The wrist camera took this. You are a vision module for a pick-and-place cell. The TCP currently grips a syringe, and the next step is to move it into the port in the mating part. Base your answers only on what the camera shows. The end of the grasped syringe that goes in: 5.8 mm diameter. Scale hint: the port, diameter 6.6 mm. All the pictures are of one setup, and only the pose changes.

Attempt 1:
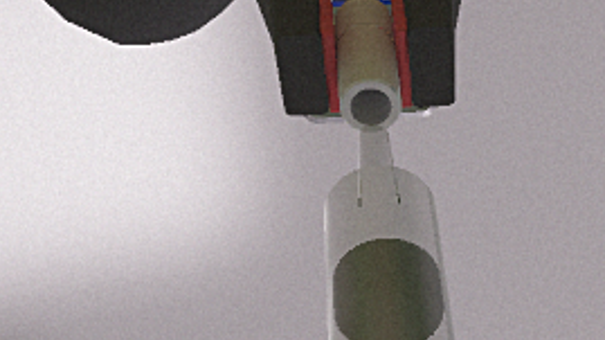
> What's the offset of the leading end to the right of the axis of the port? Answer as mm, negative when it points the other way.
0
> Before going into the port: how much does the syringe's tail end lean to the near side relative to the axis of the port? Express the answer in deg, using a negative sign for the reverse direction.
0.0
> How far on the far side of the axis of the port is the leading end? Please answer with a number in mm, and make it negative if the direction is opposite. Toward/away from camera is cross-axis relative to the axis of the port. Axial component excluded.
0
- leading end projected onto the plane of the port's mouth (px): [370, 107]
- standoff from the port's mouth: 9 mm

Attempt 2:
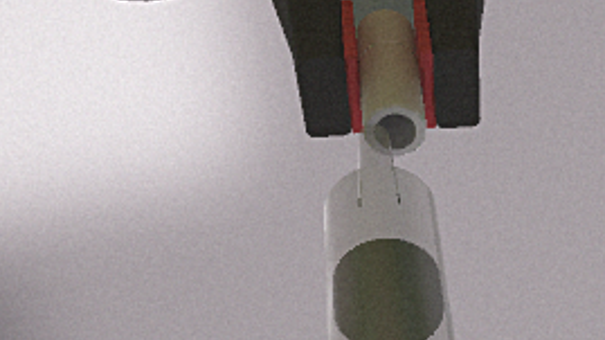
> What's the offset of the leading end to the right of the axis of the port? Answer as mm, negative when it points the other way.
-3
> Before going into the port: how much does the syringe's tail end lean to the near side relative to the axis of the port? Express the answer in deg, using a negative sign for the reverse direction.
2.8
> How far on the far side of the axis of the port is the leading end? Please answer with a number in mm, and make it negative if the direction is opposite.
-1
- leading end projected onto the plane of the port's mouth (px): [373, 130]
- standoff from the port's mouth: 2 mm

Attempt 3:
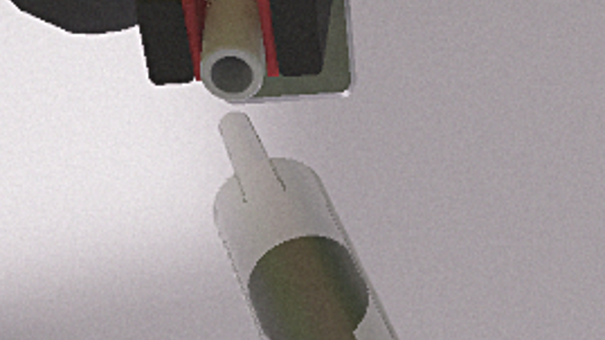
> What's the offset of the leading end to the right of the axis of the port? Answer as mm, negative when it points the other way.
1
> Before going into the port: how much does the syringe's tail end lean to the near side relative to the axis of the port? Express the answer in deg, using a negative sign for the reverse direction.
-1.8
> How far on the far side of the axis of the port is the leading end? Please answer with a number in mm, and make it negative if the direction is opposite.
-1
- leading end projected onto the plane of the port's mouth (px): [237, 68]
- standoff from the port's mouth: 17 mm

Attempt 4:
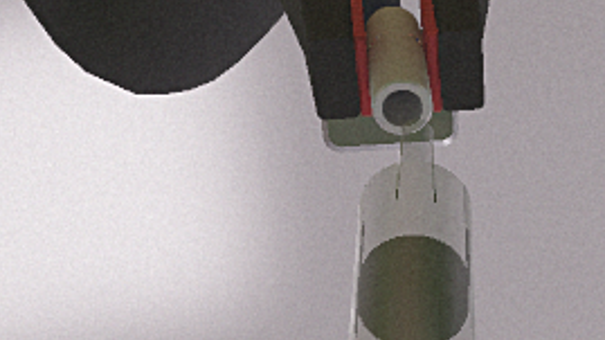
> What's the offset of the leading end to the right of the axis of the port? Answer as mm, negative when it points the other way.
2
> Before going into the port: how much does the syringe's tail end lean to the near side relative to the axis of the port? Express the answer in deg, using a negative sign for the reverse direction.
-3.1
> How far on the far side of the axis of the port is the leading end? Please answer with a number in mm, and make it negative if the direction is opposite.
-2
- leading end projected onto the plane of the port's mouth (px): [412, 95]
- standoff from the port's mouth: 12 mm

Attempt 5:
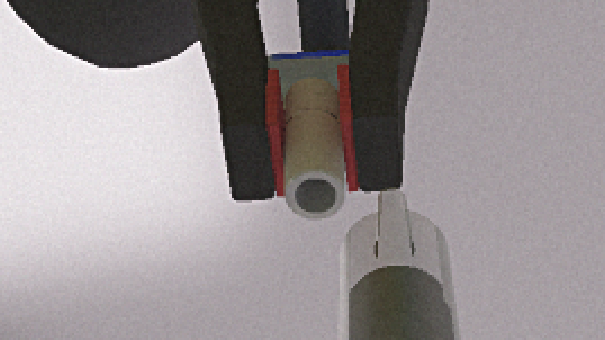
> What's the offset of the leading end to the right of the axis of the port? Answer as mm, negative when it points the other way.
12
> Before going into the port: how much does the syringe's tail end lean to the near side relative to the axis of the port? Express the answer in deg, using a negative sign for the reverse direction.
9.9
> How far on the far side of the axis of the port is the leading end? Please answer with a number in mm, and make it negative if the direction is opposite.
-1
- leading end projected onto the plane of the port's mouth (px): [390, 186]
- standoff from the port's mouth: 4 mm

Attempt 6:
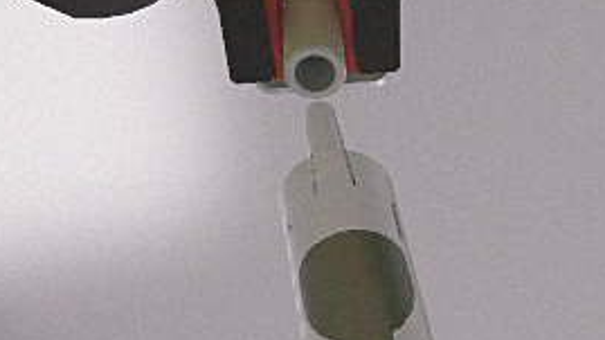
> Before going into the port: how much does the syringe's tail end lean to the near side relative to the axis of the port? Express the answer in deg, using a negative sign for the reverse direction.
-3.1
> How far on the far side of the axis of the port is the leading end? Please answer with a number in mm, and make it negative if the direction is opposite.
-2
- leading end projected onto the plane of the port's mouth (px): [314, 62]
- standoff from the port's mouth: 16 mm

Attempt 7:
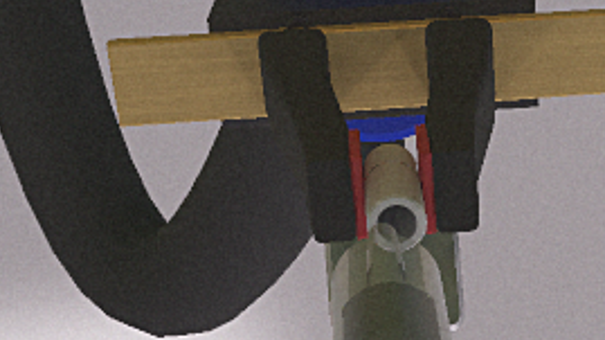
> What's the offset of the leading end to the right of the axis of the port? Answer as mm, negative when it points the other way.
-2
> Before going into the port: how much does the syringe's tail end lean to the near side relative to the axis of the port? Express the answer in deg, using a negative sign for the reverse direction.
0.0
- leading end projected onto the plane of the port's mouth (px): [381, 225]
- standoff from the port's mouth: 6 mm

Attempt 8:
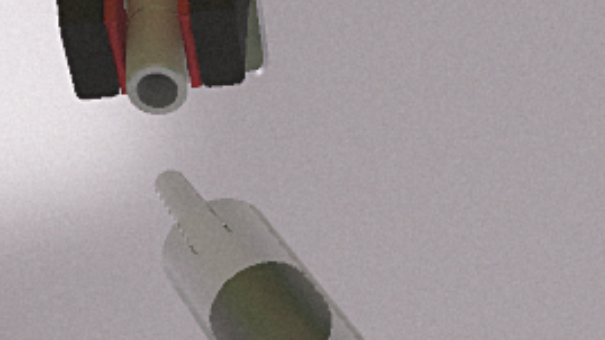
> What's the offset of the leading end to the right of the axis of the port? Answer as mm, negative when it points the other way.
1
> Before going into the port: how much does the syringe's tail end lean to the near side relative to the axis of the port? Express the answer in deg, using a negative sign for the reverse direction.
8.0
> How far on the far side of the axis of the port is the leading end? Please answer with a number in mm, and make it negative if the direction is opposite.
-1
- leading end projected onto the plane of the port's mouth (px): [166, 84]
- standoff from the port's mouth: 28 mm
